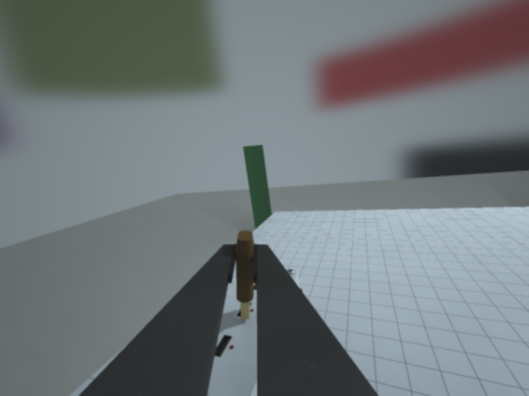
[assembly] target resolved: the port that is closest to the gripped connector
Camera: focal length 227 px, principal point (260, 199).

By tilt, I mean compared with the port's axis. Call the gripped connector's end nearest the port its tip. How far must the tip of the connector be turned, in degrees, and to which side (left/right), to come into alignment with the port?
8 degrees, right
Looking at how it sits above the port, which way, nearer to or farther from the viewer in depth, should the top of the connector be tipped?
Away from the viewer
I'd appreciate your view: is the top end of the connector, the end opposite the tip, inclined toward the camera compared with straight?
Yes
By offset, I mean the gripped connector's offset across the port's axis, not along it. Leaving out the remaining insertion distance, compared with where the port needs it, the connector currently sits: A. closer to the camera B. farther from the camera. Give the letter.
A
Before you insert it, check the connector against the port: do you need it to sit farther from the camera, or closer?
Farther
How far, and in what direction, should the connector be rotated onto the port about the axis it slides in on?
21 degrees clockwise
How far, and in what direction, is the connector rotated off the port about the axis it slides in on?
21 degrees counterclockwise
